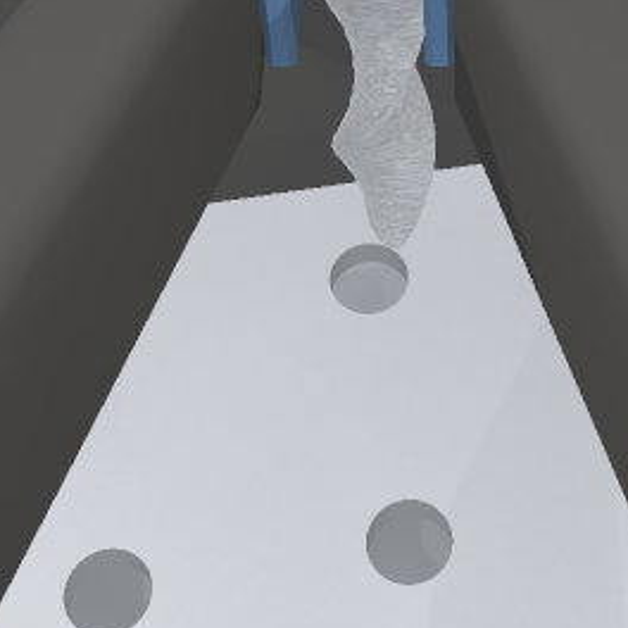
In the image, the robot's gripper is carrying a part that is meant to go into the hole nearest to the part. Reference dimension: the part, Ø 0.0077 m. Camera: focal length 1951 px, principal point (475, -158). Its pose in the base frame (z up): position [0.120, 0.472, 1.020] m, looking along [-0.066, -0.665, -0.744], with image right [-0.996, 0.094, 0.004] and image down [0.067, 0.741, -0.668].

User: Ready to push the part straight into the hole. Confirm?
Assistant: Yes. It's lined up and straight, so push it straight in.
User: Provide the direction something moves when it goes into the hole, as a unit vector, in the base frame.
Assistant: [0.00, 0.00, -1.00]
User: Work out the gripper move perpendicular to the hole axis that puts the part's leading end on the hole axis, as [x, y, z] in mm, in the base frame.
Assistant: [-0.3, -0.2, 0.0]
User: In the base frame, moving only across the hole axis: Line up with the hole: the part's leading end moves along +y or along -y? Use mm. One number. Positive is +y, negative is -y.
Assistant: -0.2
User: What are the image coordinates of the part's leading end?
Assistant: (387, 205)
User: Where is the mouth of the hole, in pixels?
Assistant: (409, 541)
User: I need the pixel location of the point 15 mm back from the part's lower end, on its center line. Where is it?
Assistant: (380, 94)
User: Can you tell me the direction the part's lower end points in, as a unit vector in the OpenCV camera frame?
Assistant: [0.00, 0.67, 0.74]
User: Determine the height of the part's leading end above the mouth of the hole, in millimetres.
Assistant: 65.3
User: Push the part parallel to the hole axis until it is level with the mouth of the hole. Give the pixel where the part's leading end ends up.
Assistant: (406, 544)
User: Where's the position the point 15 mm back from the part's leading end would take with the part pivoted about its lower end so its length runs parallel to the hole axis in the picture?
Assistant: (381, 94)
